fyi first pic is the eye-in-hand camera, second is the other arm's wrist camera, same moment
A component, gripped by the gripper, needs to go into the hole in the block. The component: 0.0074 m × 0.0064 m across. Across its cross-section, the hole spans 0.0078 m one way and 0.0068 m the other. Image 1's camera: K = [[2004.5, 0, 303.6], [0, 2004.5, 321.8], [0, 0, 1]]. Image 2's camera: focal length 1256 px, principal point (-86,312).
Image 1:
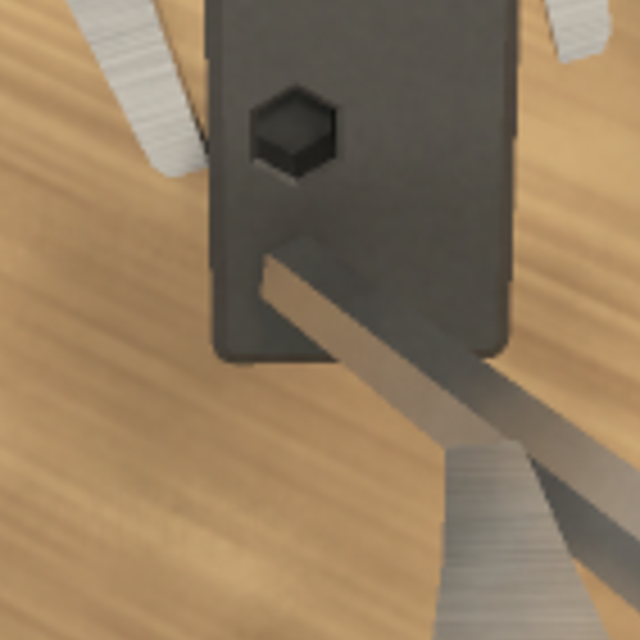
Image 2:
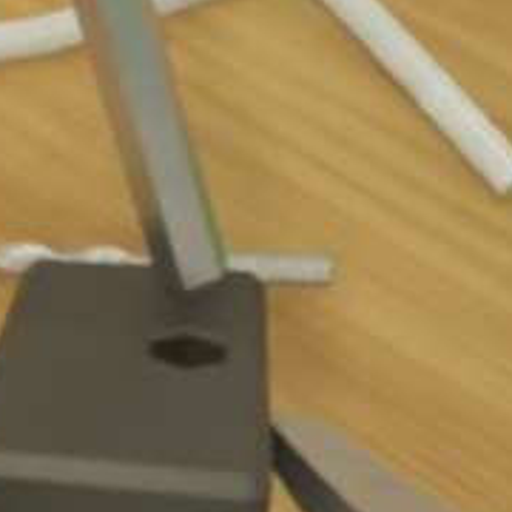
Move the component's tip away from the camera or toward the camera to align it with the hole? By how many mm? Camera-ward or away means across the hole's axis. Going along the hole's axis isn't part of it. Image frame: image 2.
toward, 11.5 mm

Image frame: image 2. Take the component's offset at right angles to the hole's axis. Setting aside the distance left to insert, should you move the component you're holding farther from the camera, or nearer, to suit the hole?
Nearer

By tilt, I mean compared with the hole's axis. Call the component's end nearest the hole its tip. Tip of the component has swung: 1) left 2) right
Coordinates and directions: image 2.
2

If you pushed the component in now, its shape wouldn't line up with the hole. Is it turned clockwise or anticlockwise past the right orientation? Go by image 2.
It's turned clockwise past it.

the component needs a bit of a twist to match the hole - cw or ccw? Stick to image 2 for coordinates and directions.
ccw

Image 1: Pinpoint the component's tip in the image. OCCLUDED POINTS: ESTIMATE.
(297,275)

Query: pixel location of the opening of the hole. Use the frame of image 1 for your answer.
(296,136)

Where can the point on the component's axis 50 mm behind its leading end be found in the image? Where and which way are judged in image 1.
(576,490)

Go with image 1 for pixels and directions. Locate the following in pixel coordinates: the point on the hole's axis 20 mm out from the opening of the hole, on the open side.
(307,202)

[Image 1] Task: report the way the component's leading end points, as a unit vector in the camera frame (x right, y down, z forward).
[-0.35, -0.29, 0.89]

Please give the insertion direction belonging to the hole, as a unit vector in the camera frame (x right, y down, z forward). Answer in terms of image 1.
[-0.04, -0.33, 0.94]

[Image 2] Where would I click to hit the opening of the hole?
(187,347)

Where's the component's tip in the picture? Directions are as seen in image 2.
(194,277)

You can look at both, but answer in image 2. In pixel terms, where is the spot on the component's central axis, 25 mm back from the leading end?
(125,44)

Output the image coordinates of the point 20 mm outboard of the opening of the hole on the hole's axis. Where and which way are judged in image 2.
(200,143)

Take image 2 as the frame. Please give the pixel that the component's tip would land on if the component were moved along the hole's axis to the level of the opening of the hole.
(193,297)

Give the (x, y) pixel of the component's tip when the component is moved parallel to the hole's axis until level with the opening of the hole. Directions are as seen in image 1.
(296,267)
